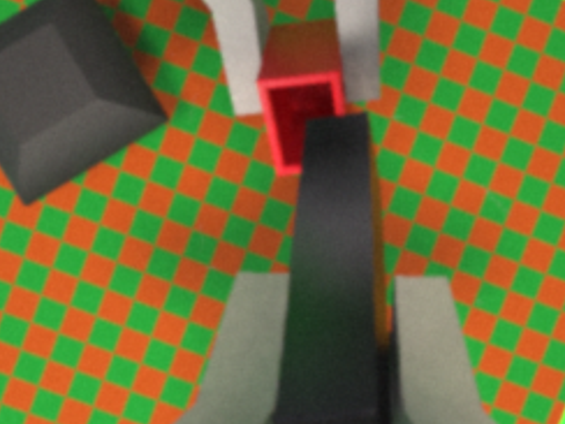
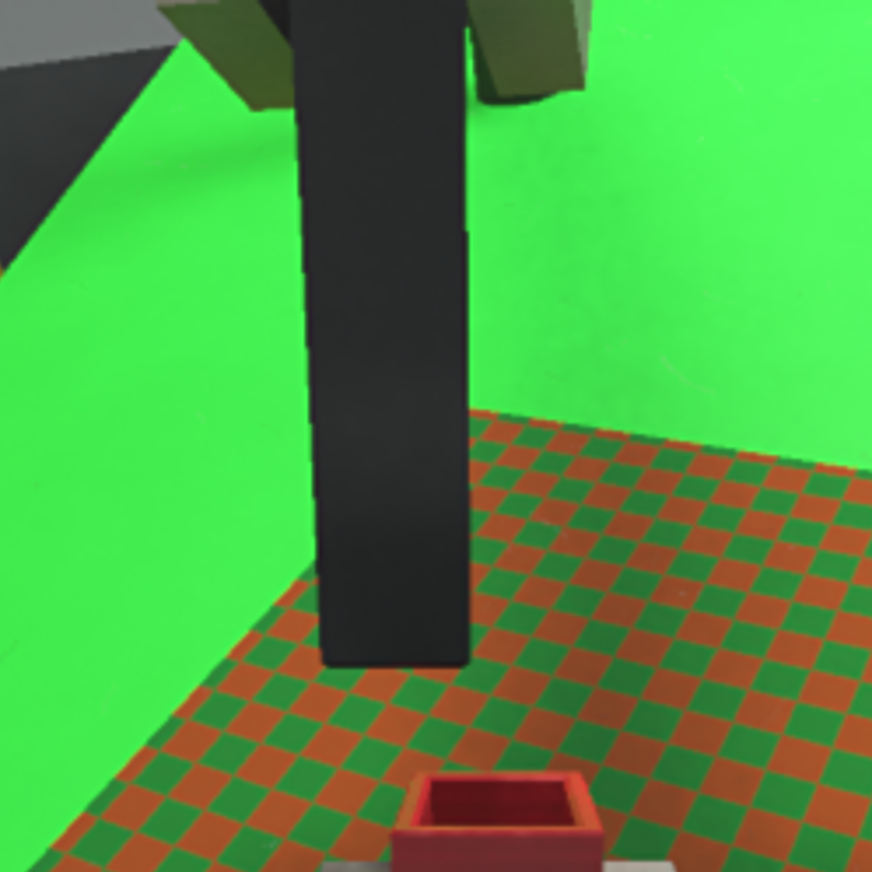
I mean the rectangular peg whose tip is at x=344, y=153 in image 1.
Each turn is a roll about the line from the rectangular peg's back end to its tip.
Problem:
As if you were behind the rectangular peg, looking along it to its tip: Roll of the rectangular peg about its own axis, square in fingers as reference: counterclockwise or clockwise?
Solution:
counterclockwise
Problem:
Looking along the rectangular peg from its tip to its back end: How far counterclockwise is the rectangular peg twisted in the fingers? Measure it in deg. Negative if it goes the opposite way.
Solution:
-11
